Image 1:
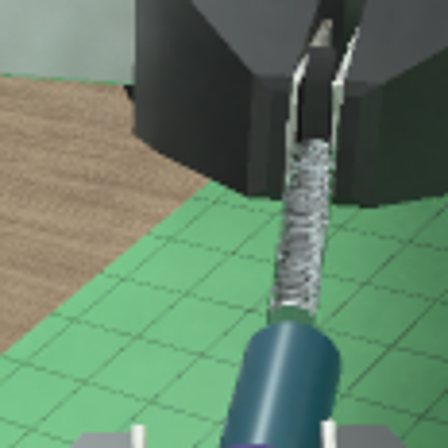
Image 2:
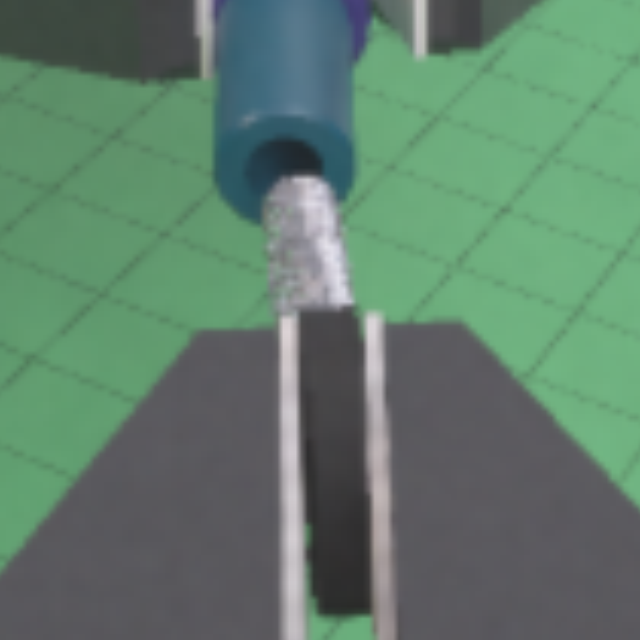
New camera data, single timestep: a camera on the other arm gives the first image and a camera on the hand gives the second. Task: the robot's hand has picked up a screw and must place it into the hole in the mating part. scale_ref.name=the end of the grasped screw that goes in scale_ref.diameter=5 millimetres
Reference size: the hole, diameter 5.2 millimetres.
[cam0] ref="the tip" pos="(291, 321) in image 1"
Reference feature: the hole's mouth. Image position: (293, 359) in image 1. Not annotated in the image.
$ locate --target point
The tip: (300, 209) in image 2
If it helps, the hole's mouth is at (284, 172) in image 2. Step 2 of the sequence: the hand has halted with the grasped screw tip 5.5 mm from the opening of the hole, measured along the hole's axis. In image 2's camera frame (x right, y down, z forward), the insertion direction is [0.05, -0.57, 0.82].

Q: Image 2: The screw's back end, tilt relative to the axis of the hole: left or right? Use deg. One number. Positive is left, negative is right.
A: -3

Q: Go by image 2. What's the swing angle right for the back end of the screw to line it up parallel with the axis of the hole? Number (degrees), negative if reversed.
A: -3

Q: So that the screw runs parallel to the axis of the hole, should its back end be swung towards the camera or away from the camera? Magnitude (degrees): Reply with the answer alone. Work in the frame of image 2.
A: 7° away
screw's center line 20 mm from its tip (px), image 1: (308, 193)
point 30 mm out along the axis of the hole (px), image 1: (332, 195)
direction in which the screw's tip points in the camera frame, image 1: [-0.18, 0.74, -0.65]
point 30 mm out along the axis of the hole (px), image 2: (287, 447)
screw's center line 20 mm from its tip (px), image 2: (320, 356)
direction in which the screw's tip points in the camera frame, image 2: [0.00, -0.46, 0.89]
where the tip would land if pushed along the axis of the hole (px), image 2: (299, 165)
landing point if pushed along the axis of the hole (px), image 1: (282, 354)

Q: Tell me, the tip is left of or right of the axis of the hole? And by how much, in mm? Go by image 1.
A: 1.1 mm left

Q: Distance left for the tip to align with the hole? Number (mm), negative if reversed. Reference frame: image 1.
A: -1.1
